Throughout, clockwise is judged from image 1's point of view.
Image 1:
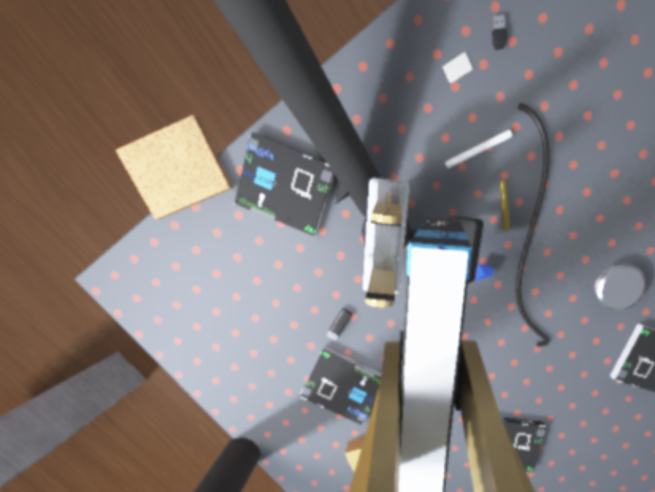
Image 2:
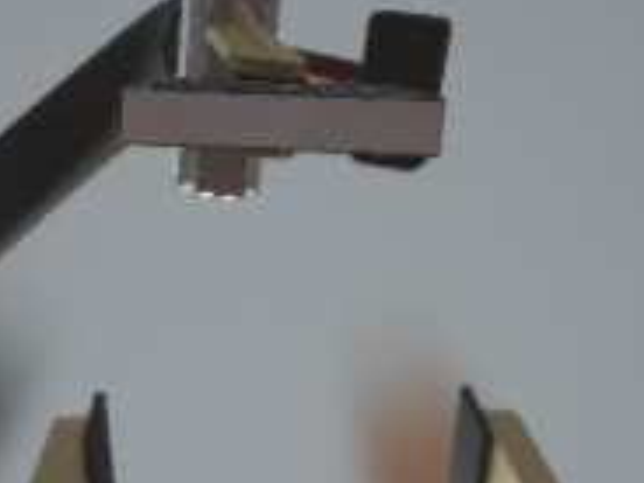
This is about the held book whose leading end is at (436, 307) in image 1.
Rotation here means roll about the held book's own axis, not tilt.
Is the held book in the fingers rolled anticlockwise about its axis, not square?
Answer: no
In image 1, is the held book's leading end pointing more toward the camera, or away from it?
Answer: away
